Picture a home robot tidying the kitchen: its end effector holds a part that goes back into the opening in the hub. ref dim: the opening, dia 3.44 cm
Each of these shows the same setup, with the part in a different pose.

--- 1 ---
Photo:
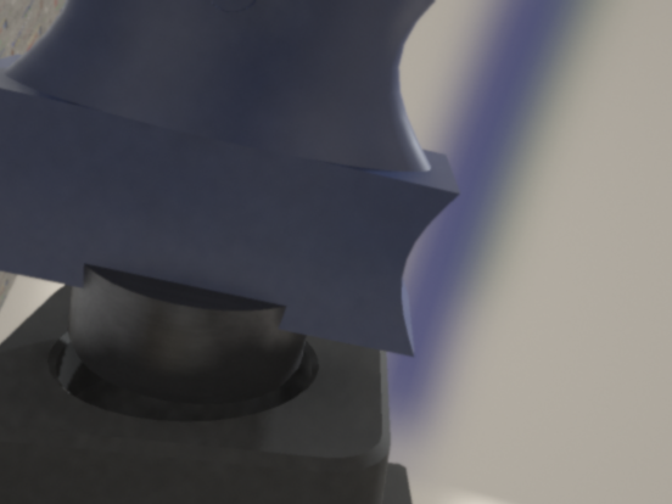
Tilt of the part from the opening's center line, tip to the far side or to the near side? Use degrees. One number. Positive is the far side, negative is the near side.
3.1
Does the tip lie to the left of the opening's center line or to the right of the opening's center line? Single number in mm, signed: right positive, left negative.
0
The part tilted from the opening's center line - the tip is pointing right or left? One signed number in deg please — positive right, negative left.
-5.7
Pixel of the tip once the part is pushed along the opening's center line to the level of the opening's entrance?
[187, 357]
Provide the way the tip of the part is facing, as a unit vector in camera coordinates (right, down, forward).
[-0.23, 0.90, 0.37]

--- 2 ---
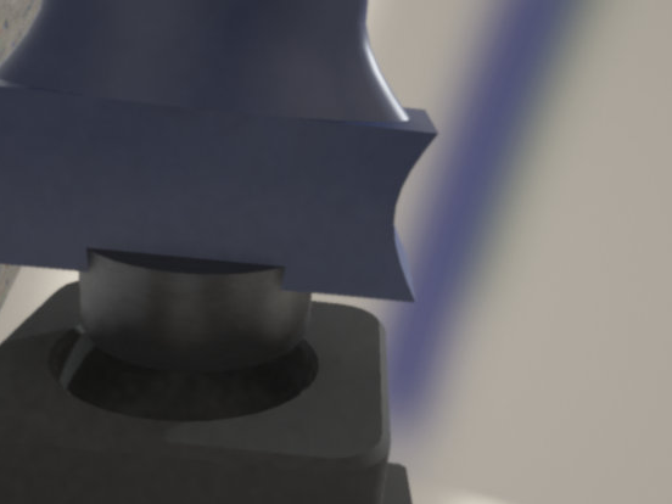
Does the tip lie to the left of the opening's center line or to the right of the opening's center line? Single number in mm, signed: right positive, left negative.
1
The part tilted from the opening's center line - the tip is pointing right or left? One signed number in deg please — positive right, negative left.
0.7
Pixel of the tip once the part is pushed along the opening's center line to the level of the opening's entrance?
[196, 347]
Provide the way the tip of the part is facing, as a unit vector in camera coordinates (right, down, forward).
[-0.11, 0.93, 0.35]

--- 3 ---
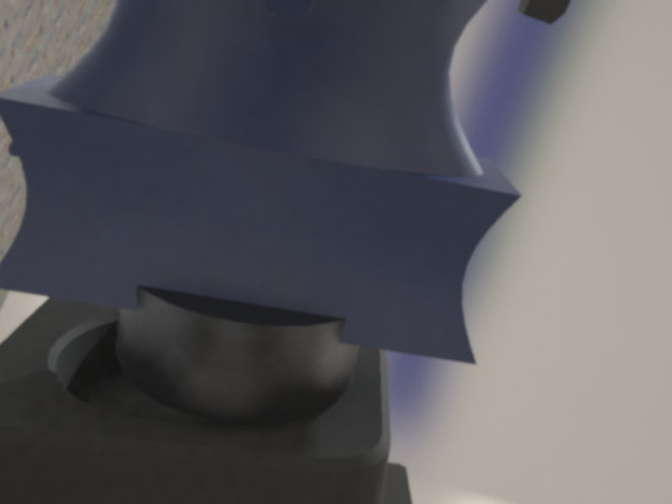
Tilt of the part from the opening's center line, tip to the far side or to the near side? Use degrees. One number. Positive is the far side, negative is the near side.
0.9
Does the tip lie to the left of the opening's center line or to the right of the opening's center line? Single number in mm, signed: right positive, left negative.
6
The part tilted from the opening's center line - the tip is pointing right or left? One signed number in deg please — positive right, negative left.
-4.2
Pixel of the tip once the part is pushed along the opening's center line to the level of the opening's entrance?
[236, 375]
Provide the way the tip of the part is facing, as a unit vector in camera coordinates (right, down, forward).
[-0.20, 0.92, 0.34]

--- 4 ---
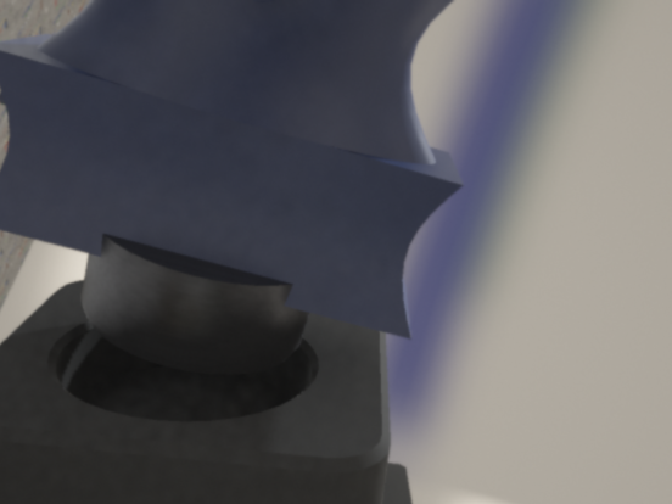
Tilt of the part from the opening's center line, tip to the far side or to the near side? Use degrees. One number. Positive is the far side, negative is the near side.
2.5
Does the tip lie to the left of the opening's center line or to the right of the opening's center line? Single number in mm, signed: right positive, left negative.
0
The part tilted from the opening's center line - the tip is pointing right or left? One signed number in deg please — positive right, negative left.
-9.1
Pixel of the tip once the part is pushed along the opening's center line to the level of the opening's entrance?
[192, 340]
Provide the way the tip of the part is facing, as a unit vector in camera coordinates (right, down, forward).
[-0.28, 0.90, 0.34]

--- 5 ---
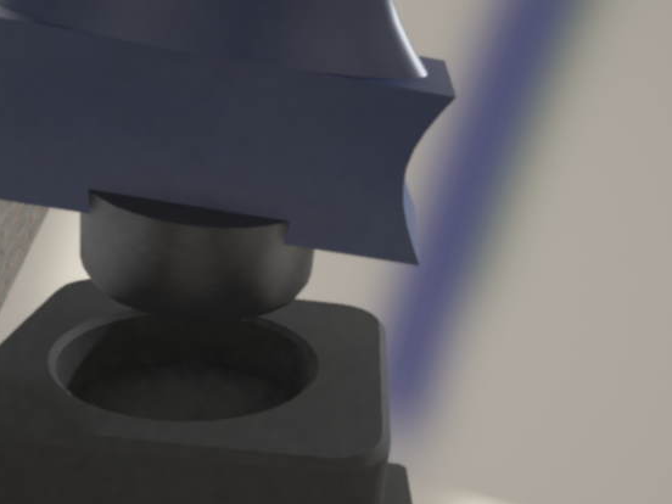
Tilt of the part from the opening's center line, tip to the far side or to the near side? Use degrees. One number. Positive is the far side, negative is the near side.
7.5
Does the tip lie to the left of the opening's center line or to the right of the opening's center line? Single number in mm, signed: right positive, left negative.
1
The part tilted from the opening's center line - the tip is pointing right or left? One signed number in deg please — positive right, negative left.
-1.3
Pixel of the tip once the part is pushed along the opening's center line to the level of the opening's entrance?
[195, 341]
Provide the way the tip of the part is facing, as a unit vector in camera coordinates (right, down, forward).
[-0.17, 0.87, 0.46]

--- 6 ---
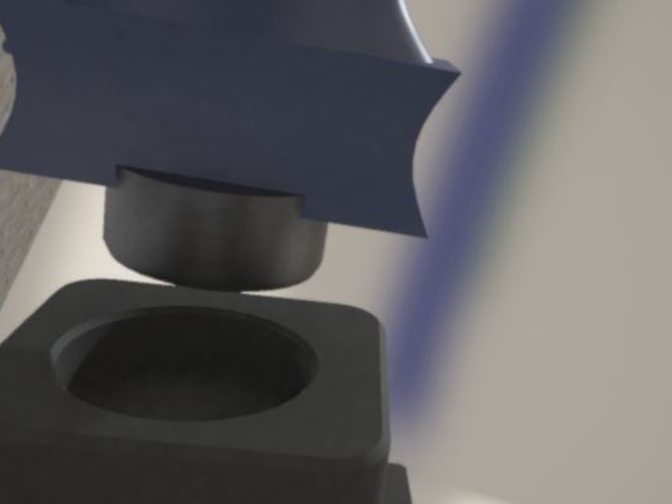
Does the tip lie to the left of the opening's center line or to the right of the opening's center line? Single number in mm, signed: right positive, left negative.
3
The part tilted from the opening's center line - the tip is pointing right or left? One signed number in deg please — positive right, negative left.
-2.7
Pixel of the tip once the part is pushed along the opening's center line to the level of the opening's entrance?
[211, 328]
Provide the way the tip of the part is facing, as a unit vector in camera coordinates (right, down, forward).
[-0.17, 0.92, 0.34]

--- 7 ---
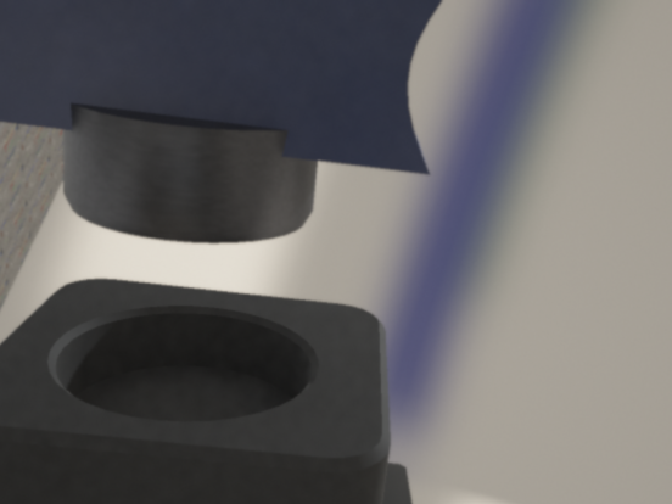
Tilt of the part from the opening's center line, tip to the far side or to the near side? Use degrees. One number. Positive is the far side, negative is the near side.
0.0
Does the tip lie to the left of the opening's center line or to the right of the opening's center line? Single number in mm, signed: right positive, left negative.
0
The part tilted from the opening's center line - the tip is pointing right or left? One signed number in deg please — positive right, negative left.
-0.2
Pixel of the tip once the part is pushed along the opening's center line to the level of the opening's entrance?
[186, 354]
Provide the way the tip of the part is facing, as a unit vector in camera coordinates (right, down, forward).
[-0.13, 0.93, 0.34]
